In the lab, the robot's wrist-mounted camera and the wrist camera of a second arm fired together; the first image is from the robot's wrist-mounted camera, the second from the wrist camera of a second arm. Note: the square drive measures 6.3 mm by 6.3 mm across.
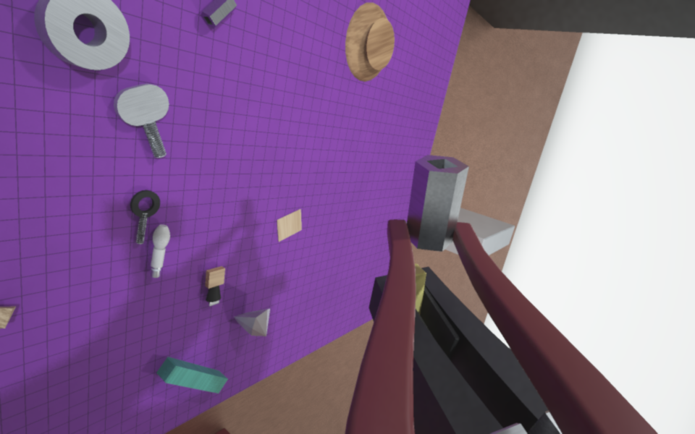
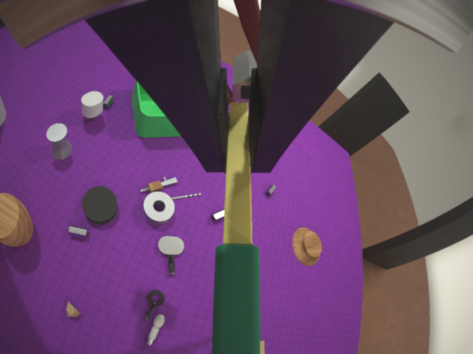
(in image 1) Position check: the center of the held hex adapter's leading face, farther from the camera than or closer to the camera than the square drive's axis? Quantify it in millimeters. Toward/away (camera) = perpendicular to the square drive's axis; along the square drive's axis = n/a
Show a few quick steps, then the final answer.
Image 1: leading end at (428, 239), square drive at (413, 269)
Image 2: leading end at (249, 92), square drive at (238, 108)
Let g be the gap along the axis, d the offset away from image 1's camera, and s the offset to the right in image 1
s ≈ 3.4 mm
In image 1 it looks 10.2 mm out along the axis: 0.83 g + 0.55 d - 0.01 s = 10.2
In image 2 it looks 6.7 mm out along the axis: 0.6 g - 0.65 d + 0.46 s = 6.7
Solving: g = 10.9 mm, d = 2.2 mm
Answer: Farther, 2.2 mm
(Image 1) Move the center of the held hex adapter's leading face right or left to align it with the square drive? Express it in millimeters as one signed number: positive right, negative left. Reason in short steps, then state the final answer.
Leading end at (428, 239), square drive at (413, 269)
Gap along the axis ≈ 10.8 mm
Pushed straight on, it lands at (424, 267)
Its miss has a component of 10.5 px right
Scale that way ≈ 3.03 px/mm
Offset = 10.5 / 3.03 = 3.5 mm
Answer: -3.5
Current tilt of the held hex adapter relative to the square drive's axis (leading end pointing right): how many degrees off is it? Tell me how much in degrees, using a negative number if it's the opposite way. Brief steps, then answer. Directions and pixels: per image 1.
Leading end at (428, 239)
20 mm back along its center line: (438, 183)
If it were straight, that would be at (437, 182)
The difference has a component of 1.4 px right
At about 3.4 px/mm, that's 1.4 / 3.4 = 0.4 mm
Its back end leans asin(0.4 / 20) = 1° that way, so its leading end points left
Answer: -1
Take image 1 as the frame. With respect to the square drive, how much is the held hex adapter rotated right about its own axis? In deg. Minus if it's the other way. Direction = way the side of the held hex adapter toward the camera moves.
1
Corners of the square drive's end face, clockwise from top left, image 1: (402, 266), (416, 263), (425, 272), (410, 275)
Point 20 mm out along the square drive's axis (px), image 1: (420, 215)
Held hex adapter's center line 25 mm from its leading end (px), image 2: (247, 64)
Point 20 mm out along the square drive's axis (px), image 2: (239, 81)
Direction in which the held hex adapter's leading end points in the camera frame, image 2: [-0.01, 0.85, -0.53]
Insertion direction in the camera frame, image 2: [-0.01, 0.83, -0.56]
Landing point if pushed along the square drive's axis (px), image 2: (249, 108)
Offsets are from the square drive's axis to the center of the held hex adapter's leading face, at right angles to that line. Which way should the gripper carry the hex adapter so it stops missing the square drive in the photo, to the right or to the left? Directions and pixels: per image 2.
It should carry it to the left.
